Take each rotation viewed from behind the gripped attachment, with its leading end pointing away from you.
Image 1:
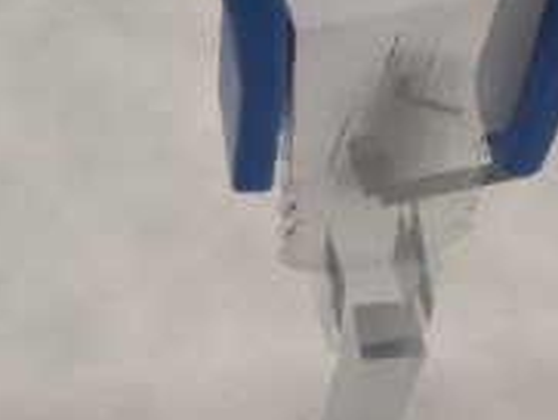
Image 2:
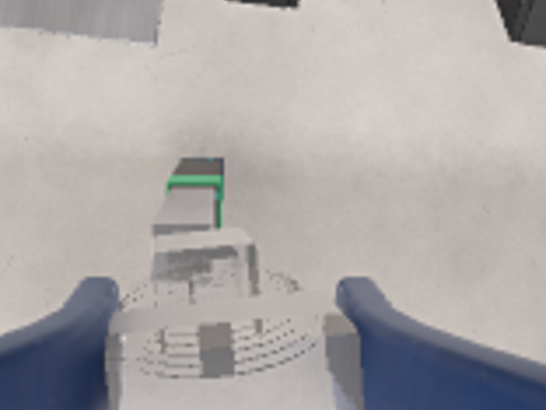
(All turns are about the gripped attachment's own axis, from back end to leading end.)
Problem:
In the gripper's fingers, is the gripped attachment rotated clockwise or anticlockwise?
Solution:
Anticlockwise
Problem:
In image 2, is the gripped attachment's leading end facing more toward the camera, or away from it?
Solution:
Away
